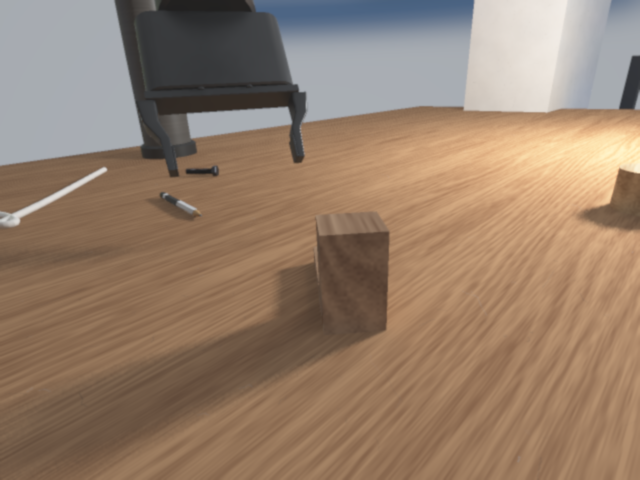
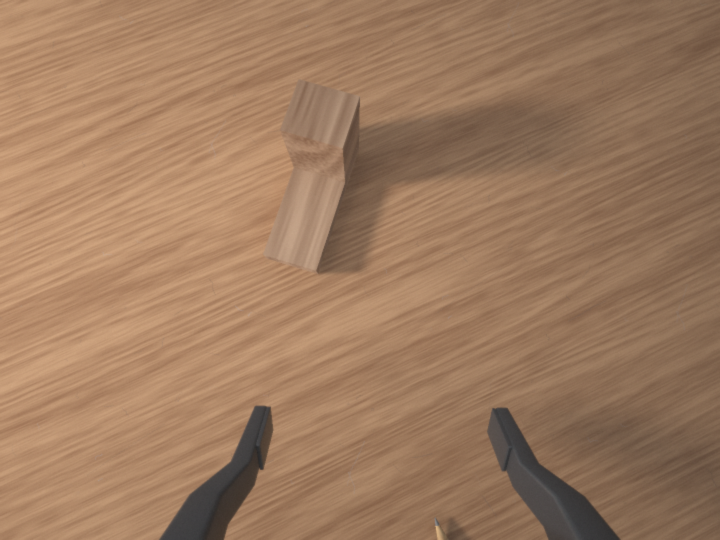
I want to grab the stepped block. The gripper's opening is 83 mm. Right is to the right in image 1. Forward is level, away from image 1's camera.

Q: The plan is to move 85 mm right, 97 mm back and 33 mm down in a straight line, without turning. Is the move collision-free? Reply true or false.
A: true
